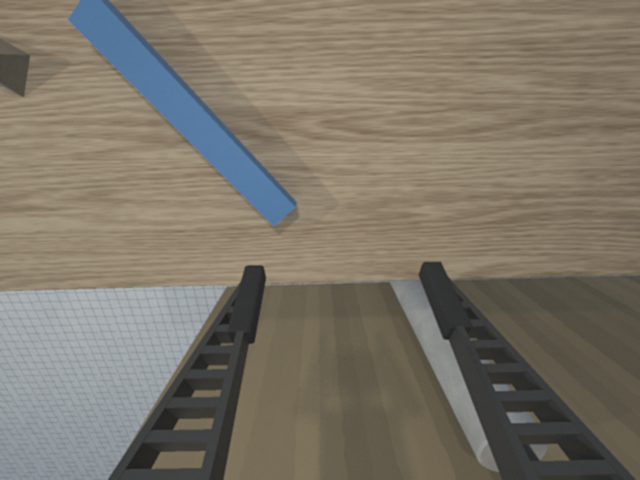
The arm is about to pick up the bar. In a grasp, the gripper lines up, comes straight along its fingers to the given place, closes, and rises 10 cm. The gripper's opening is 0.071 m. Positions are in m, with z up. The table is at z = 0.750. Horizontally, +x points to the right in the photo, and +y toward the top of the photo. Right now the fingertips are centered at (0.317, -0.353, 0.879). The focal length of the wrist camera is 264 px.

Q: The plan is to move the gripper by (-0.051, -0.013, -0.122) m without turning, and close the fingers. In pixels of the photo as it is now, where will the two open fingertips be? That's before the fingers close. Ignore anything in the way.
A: (235, 220) and (313, 218)

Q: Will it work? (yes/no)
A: no
